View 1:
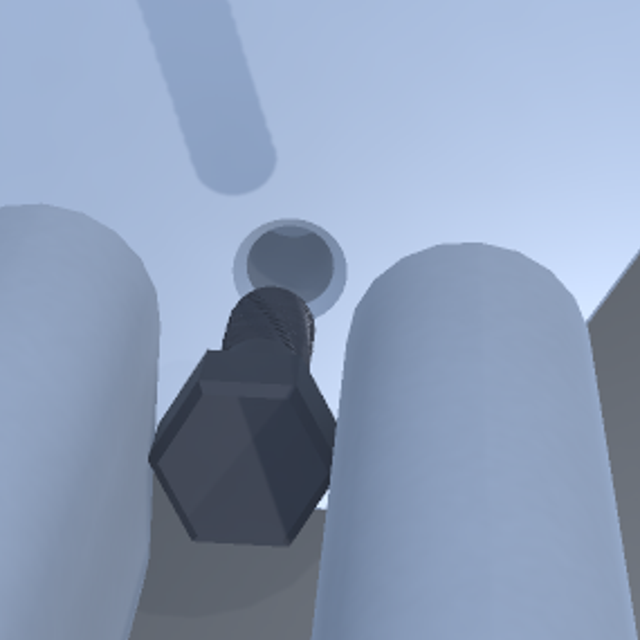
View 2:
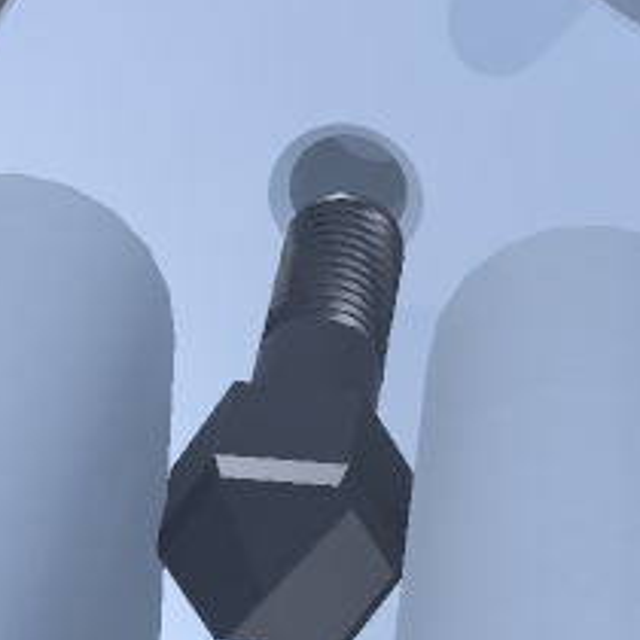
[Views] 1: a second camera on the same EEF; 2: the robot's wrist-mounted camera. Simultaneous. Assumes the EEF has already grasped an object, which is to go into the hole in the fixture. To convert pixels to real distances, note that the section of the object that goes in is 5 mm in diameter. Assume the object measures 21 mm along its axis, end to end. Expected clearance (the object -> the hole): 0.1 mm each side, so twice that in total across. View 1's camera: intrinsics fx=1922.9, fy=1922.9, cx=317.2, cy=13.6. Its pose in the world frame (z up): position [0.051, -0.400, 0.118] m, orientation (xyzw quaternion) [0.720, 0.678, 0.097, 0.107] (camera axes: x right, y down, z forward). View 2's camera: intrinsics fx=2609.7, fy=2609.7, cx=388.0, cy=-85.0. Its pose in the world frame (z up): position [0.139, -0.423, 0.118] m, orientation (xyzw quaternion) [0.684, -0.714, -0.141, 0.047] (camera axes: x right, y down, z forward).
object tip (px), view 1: (271, 326)
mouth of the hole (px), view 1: (289, 271)
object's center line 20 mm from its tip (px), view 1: (244, 458)
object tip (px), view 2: (345, 241)
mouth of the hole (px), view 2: (345, 197)
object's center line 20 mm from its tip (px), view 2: (283, 542)
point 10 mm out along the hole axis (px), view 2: (309, 289)
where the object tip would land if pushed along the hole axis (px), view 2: (366, 186)
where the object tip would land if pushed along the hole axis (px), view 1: (274, 280)

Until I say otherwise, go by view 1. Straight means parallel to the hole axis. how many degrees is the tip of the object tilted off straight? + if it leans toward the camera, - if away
-8°

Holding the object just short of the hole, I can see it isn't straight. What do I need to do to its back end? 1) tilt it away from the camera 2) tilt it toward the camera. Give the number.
1

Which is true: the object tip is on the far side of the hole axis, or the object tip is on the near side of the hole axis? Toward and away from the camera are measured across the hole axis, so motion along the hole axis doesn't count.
far side

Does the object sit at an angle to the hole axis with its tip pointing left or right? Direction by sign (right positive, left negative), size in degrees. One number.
2

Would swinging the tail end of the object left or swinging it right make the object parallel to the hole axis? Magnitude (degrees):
right, 2 degrees

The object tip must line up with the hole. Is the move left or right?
right

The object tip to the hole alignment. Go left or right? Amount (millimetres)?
right, 0.9 mm

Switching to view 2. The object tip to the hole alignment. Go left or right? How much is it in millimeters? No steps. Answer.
left, 0.7 mm
